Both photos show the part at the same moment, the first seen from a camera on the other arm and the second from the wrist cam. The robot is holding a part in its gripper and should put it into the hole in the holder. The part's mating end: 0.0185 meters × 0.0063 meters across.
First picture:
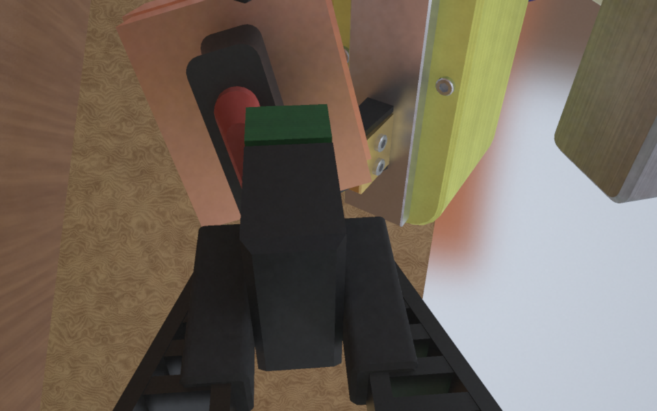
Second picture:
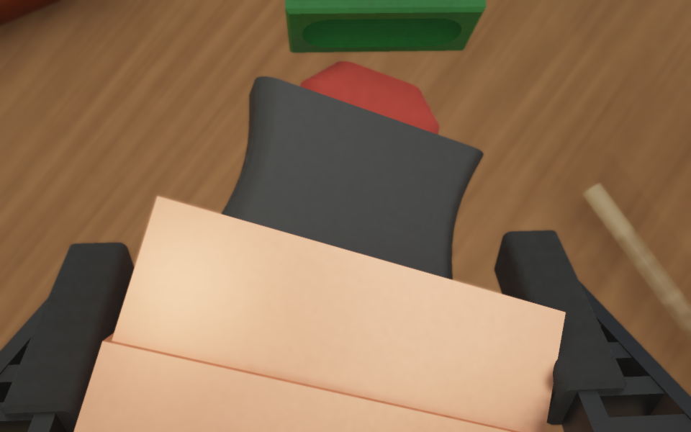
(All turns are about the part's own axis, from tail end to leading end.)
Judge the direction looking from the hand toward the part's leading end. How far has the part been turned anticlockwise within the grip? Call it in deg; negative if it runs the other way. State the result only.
-14
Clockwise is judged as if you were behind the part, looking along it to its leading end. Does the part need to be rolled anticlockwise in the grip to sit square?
Yes
